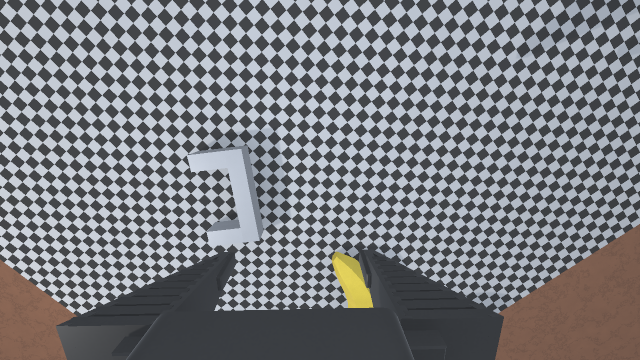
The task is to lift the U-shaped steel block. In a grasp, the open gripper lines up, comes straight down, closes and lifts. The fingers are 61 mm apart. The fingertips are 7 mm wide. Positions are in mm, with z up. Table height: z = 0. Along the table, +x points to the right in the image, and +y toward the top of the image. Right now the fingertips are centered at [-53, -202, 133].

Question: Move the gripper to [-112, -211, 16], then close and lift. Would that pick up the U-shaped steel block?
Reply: Yes.

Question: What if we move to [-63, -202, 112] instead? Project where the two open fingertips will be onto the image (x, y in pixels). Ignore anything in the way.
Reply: [229, 237] and [336, 235]

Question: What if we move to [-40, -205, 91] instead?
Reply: [275, 225] and [368, 223]
